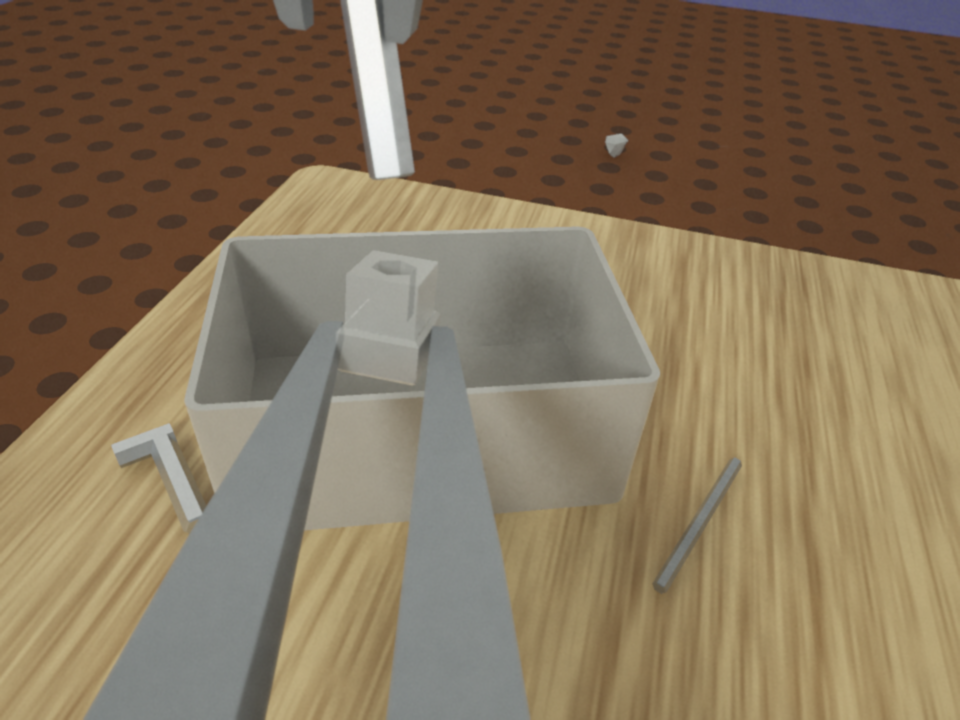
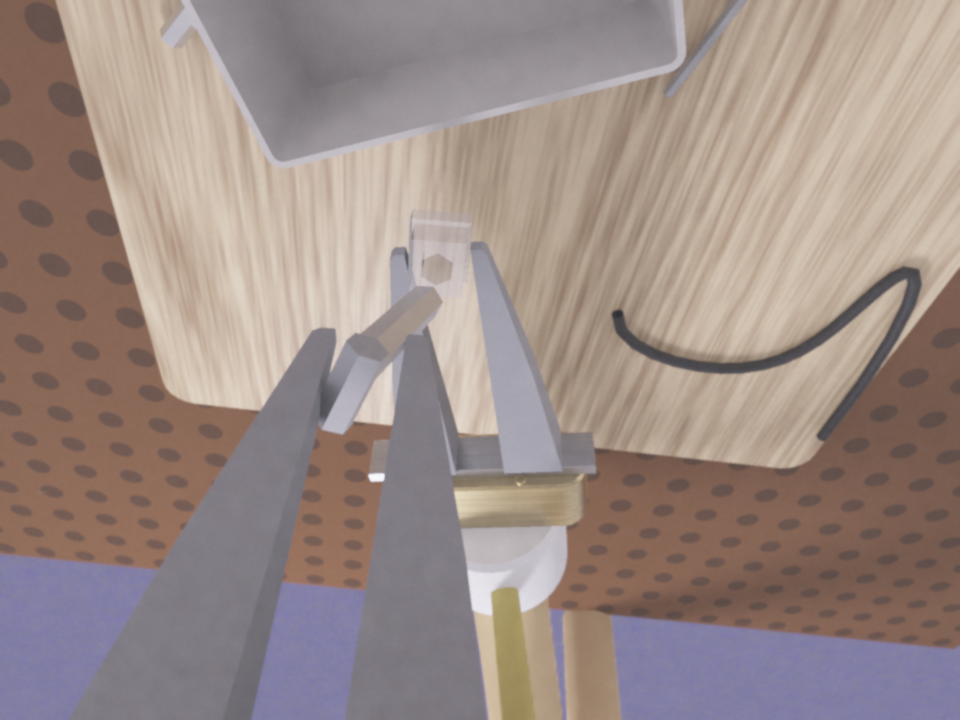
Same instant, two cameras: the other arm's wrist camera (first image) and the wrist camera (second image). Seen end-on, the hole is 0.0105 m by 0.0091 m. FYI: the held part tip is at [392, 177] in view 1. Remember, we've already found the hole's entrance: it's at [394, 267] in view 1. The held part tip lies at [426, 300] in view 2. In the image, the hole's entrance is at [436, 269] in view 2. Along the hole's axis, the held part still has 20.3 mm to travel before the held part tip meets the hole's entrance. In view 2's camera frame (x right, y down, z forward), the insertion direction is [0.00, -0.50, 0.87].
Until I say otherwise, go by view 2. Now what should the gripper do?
Swing the held part's rear end 15° right and 5° away from the camera, pivoting on its tip. Twist it 23° counterclockwise, as seen from its rear end. Shift the held part 1.4 mm right and 0.9 mm towards the camera. Then guide it straight in.
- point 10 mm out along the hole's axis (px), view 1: [396, 224]
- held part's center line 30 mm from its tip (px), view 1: [368, 23]
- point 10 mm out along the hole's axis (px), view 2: [434, 283]
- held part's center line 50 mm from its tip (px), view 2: [350, 372]
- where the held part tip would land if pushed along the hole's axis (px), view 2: [431, 271]
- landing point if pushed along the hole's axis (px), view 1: [387, 267]
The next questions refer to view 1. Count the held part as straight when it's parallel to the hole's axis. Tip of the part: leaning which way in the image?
Right
